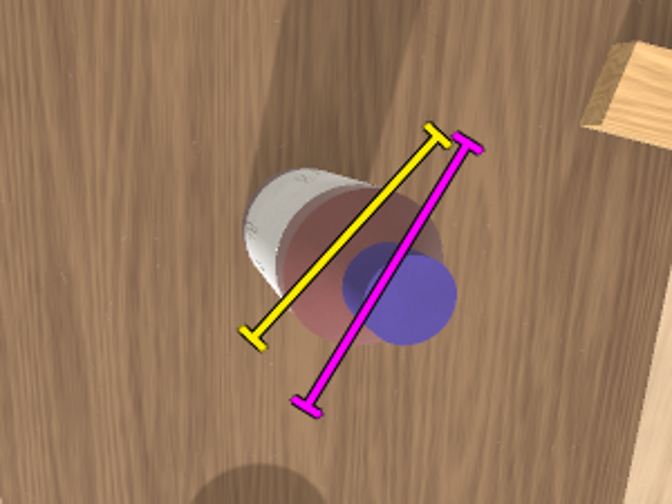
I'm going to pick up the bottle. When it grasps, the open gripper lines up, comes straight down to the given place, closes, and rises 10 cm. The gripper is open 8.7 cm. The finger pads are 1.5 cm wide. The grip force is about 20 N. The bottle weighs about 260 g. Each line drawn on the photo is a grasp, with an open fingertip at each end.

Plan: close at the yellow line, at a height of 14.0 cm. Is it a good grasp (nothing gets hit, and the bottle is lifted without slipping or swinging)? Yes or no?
No
